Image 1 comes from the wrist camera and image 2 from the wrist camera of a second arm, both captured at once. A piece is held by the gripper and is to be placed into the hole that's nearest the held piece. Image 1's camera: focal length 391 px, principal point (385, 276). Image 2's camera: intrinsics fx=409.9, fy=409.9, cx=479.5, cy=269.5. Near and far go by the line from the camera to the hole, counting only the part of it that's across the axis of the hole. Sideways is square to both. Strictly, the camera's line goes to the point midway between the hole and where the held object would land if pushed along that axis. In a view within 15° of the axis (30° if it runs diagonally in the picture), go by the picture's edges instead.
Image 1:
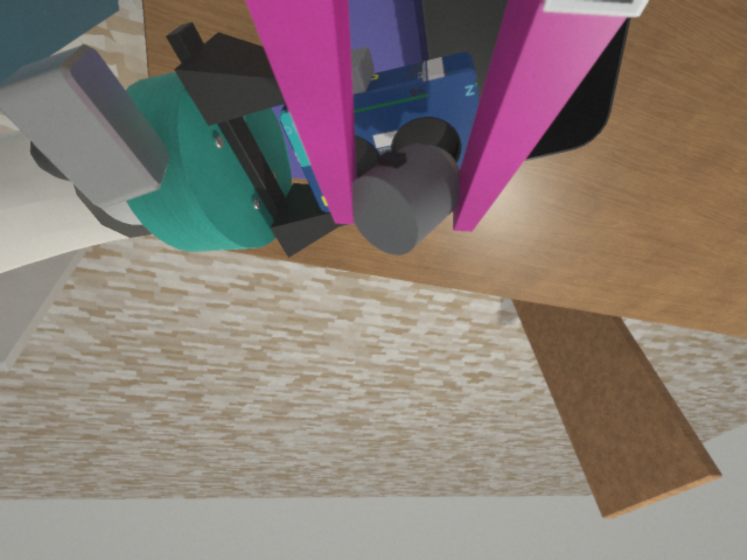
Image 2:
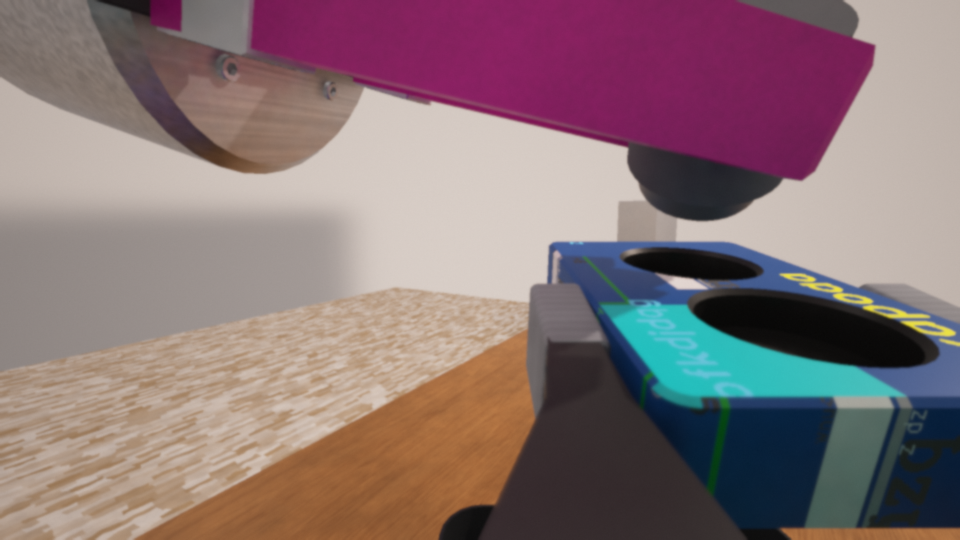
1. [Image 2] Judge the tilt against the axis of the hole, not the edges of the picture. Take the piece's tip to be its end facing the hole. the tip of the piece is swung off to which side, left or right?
left

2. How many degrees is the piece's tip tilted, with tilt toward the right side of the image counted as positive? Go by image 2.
-6.0°

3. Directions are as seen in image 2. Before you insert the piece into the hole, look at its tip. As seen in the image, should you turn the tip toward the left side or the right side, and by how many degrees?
The right side, 6.0 degrees

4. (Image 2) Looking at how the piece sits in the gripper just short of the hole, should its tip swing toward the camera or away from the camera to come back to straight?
Its tip should swing 34.5° toward the camera.

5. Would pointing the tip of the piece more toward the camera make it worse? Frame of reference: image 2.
No

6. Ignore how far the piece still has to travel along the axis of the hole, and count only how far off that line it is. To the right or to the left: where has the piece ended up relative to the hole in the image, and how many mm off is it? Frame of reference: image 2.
To the left, 0.6 mm

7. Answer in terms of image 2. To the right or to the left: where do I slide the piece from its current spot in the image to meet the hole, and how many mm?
To the right, 0.6 mm

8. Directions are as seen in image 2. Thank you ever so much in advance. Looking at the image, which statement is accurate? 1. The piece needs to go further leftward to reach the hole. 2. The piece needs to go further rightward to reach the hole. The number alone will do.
2

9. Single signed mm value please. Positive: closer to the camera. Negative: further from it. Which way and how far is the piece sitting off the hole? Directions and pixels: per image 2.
-3.2

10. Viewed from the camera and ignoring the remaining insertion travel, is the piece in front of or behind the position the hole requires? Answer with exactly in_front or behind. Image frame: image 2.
behind
